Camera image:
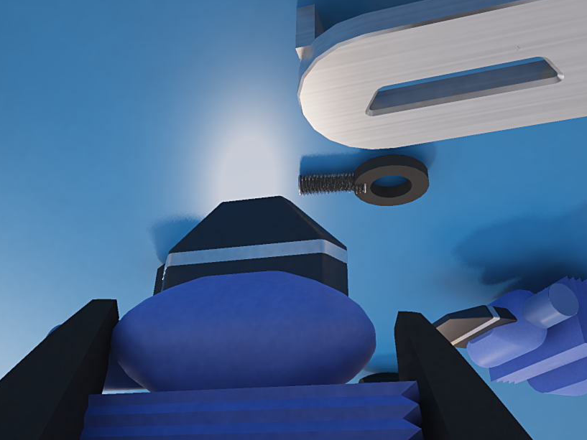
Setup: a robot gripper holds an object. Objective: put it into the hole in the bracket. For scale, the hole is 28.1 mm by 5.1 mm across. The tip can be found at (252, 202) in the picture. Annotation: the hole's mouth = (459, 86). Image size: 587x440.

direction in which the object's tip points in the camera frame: [0.01, -0.84, 0.54]
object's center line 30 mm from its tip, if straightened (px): (238, 410)
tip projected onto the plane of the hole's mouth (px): (257, 129)

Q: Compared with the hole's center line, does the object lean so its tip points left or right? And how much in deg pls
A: 0°

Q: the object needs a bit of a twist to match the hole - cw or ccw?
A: ccw

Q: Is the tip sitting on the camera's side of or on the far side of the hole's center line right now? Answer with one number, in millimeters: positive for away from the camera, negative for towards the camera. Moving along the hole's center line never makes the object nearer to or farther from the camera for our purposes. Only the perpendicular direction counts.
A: 7
